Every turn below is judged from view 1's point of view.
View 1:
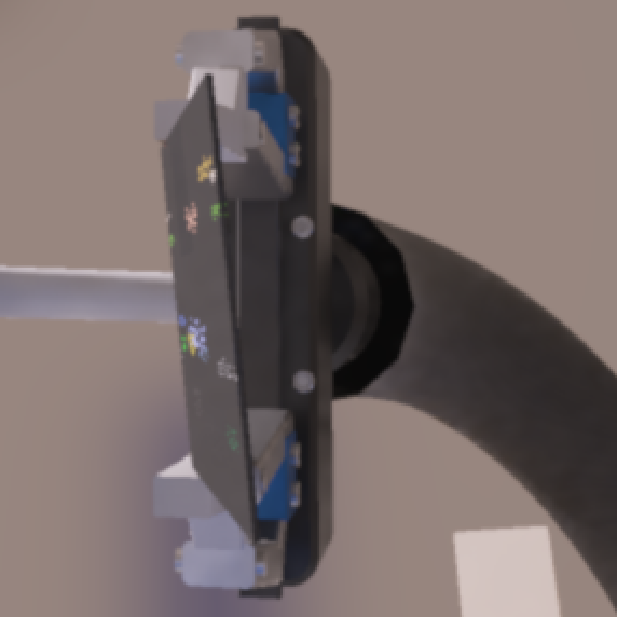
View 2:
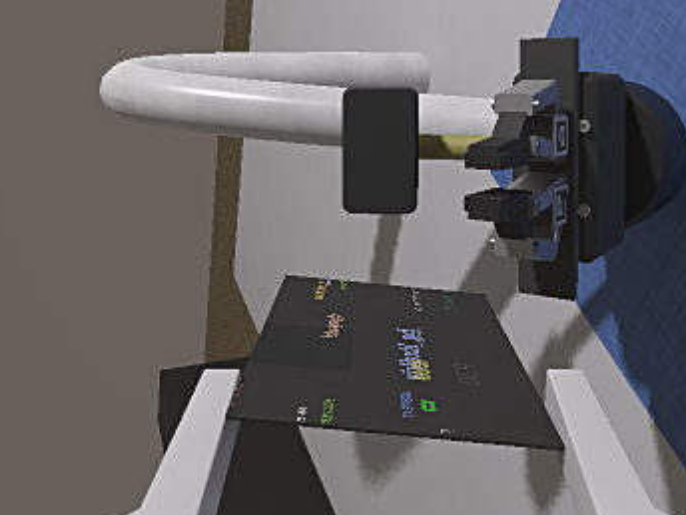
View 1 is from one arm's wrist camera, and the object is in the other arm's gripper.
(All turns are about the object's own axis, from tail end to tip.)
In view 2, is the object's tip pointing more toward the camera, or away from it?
Away

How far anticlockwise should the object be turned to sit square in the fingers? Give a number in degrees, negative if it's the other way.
-6

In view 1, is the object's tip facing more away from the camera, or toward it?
Toward
